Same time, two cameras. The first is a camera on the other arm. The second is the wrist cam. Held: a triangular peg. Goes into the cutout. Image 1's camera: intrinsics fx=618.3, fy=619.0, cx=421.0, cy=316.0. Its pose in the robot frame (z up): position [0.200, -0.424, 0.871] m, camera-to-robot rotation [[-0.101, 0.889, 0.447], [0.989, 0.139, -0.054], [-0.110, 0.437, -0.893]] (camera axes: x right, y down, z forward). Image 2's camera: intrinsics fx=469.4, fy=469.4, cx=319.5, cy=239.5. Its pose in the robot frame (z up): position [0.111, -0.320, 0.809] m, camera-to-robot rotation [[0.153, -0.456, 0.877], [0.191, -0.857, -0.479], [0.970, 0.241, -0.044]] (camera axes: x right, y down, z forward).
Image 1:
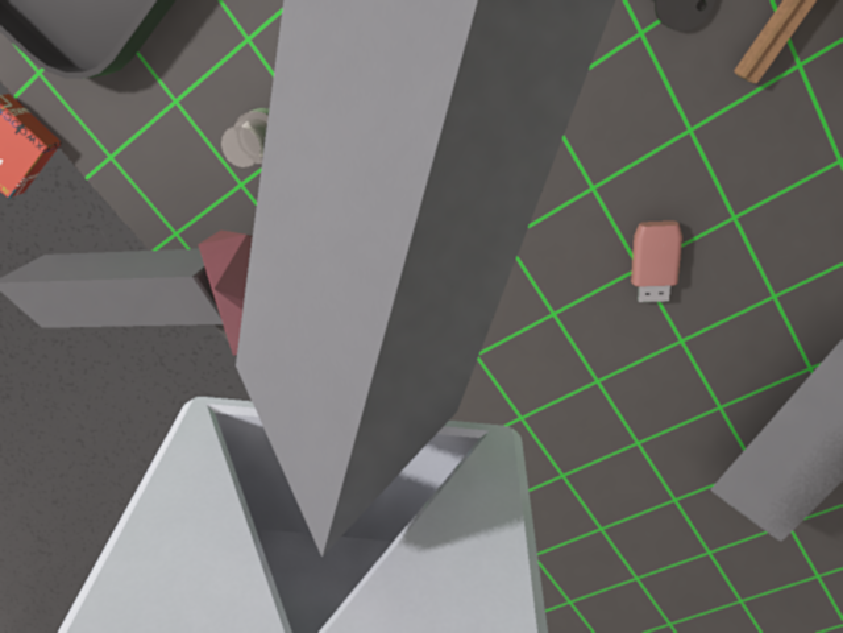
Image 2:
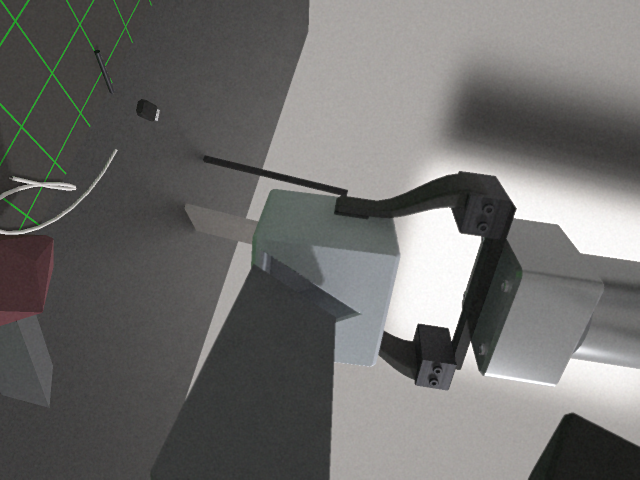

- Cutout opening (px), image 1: (335, 479)
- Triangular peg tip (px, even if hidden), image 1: (340, 439)
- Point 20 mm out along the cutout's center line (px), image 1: (337, 380)
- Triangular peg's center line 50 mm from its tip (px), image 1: (419, 137)
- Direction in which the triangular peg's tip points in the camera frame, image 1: [-0.26, 0.82, 0.51]
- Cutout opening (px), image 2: (292, 305)
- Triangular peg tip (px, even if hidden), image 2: (280, 310)
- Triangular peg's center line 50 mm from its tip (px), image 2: (258, 386)
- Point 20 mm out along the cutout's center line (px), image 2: (286, 337)
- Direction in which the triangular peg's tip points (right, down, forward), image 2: [0.05, -0.32, 0.95]
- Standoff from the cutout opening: 4.2 mm
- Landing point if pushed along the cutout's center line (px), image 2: (281, 304)
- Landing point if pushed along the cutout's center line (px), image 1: (340, 458)
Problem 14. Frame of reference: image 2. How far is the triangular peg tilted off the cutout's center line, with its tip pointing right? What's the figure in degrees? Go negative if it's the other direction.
+2
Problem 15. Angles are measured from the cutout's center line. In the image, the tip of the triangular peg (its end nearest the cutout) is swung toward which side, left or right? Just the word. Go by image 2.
right
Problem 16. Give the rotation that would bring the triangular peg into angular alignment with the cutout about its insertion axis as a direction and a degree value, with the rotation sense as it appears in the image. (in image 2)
clockwise 2 deg
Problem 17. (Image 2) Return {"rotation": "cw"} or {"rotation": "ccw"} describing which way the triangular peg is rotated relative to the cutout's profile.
{"rotation": "ccw"}
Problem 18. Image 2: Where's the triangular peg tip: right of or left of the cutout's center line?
Left
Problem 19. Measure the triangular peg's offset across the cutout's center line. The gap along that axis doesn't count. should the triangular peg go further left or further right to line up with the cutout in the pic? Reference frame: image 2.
further right
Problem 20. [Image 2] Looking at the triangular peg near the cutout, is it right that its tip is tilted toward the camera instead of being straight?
No
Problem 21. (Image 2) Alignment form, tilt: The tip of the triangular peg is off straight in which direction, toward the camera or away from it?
The tip is off straight by 10° away from the camera.
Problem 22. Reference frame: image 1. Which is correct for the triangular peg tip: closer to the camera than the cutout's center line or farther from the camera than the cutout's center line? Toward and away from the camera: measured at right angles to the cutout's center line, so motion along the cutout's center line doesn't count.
Farther
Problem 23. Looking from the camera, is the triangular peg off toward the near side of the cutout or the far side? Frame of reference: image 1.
Far side
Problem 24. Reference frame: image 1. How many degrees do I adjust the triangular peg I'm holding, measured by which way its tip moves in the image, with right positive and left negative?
10°
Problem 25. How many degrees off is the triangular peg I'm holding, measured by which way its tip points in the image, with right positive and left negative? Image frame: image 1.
-10°
